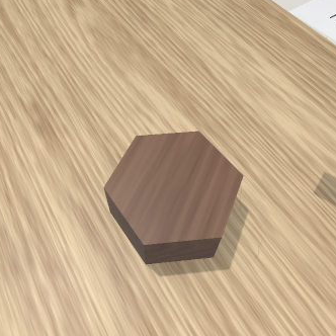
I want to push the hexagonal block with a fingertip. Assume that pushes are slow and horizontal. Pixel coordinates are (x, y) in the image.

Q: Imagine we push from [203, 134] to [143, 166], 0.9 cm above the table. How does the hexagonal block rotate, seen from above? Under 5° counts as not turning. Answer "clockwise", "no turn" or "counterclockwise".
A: counterclockwise
